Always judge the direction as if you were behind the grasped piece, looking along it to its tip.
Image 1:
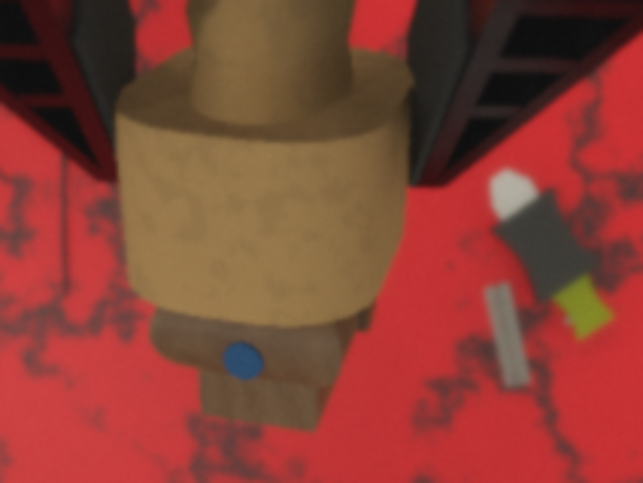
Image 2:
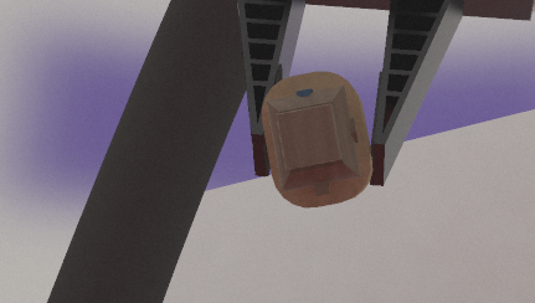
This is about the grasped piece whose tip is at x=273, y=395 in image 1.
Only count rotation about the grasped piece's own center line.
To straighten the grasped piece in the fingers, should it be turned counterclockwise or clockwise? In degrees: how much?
counterclockwise, 15 degrees
